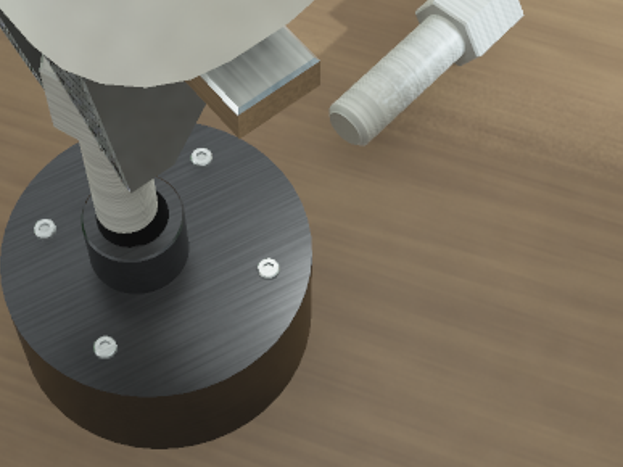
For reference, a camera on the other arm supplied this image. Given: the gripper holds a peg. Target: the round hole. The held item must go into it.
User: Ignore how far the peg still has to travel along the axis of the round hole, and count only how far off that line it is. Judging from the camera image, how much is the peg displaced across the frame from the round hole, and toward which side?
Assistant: 0.8 mm toward the left
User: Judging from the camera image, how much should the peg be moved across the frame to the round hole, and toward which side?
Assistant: 0.8 mm toward the right
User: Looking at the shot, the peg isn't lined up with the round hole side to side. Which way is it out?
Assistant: Left
